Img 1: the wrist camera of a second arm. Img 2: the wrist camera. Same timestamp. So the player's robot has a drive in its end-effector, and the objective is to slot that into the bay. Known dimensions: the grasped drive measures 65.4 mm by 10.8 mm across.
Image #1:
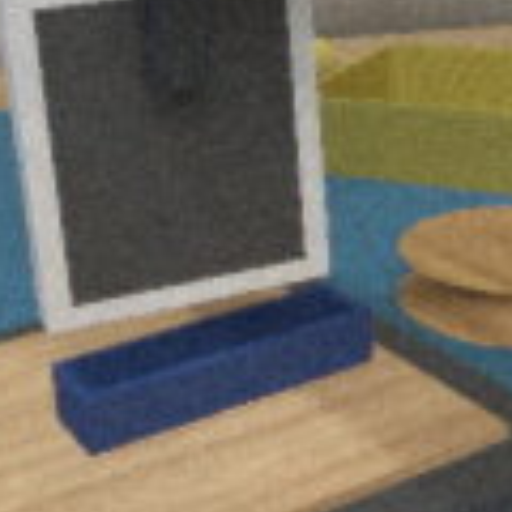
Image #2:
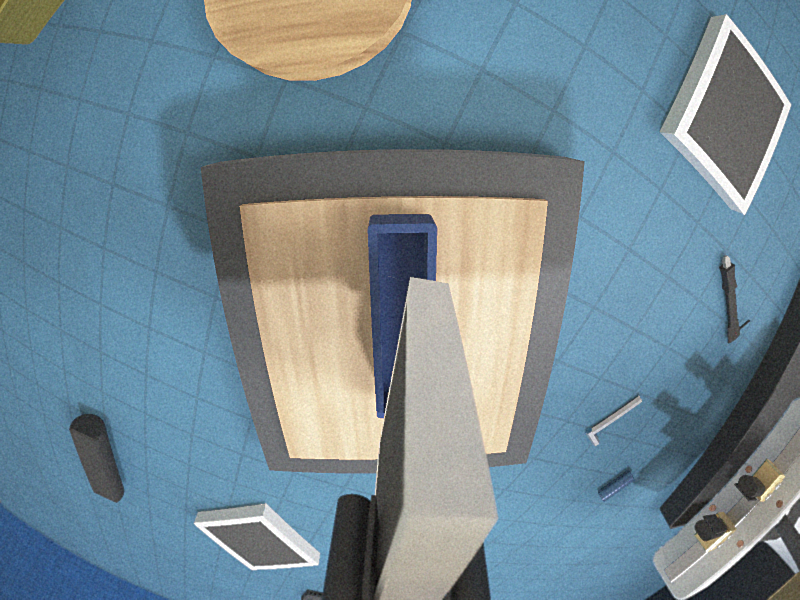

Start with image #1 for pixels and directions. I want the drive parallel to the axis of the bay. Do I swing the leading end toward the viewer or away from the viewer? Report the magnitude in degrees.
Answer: away, 3°
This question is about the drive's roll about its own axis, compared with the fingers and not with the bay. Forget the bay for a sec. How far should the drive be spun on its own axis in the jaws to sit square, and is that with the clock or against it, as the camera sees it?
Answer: 10 degrees against the clock
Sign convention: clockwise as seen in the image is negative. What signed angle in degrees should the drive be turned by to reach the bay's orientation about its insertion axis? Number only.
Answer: 10
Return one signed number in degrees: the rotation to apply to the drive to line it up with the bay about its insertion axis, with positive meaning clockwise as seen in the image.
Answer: -10
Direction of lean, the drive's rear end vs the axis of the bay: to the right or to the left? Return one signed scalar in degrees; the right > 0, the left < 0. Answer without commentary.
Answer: -1
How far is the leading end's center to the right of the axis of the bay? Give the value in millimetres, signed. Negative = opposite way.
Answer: -5.9
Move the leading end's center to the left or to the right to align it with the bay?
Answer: right
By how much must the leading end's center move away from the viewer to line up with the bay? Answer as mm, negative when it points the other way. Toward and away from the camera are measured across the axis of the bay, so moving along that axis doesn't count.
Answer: 4.5
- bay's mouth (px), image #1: (216,336)
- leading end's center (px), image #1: (187,296)
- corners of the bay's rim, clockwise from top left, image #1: (64,365), (322,288), (358,308), (90,392)
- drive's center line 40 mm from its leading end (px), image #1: (169,123)
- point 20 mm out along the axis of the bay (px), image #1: (210,256)
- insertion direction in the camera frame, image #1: [0.07, 0.95, 0.30]
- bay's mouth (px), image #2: (403,334)
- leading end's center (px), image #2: (409,374)
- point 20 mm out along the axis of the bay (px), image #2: (405,369)
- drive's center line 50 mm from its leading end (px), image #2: (408,507)
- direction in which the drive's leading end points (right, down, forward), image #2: [0.02, -0.43, 0.90]
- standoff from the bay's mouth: 12.7 mm
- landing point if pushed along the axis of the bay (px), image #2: (407,352)
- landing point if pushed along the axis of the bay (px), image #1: (191,346)
